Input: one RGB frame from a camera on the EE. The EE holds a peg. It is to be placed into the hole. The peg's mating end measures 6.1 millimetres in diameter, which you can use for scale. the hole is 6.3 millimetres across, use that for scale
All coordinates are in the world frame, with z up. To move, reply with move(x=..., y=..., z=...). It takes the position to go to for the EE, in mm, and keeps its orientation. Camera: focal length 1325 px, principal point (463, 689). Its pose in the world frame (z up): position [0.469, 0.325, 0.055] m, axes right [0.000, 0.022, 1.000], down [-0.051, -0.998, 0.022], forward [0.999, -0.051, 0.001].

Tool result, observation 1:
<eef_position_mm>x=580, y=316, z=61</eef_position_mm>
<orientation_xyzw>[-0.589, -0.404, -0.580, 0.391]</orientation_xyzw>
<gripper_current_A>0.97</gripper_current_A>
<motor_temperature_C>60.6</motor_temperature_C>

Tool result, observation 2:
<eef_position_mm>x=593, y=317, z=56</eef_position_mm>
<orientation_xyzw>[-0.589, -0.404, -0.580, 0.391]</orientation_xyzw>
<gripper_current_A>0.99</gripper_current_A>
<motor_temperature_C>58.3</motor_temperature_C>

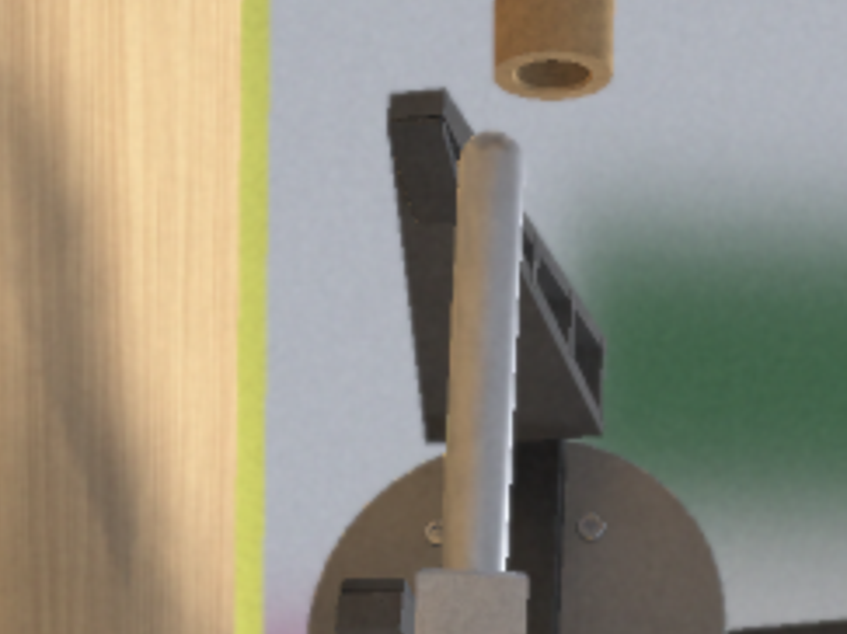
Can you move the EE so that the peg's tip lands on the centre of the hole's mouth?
move(x=587, y=320, z=61)
